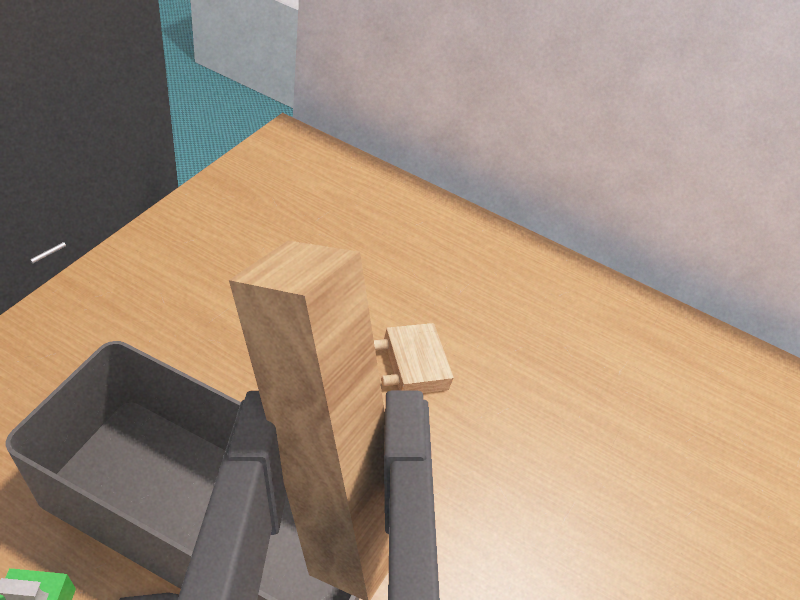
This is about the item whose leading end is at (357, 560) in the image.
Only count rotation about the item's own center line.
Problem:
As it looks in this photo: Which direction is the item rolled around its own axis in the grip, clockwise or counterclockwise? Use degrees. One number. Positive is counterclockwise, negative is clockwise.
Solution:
-30
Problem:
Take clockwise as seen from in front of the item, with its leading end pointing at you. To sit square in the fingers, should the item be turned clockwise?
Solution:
yes
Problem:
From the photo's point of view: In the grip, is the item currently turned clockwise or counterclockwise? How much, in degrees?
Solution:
30° clockwise
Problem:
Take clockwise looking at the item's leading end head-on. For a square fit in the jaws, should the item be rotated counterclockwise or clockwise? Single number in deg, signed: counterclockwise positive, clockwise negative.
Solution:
-30
